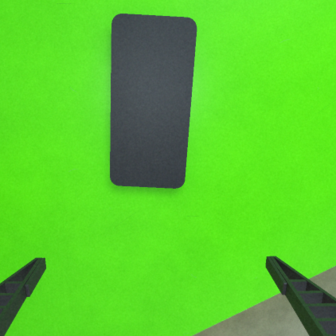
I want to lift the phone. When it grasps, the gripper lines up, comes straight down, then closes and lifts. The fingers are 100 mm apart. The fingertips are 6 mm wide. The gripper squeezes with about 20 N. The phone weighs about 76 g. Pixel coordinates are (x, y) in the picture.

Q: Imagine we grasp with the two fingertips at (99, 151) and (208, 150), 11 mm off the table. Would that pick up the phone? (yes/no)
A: no
